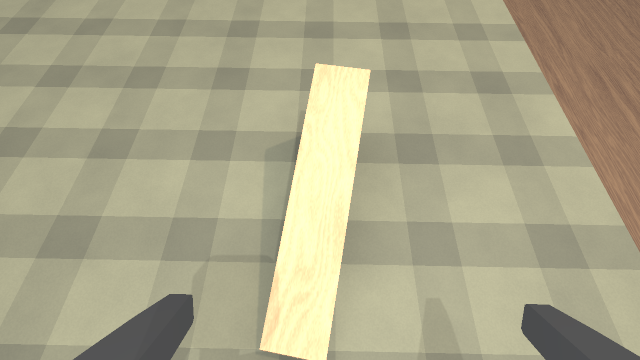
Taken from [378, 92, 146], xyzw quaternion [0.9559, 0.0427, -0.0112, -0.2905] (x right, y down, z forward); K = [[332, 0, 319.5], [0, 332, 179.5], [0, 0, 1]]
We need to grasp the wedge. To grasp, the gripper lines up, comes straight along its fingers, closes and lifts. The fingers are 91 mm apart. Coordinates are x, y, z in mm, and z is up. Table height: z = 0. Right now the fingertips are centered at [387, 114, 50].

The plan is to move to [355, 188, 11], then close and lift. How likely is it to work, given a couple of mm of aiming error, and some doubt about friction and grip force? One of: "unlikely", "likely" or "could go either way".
likely

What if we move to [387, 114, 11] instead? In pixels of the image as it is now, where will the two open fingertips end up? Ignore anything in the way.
[225, 331] and [469, 338]

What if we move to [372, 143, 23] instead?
[199, 243] and [431, 249]
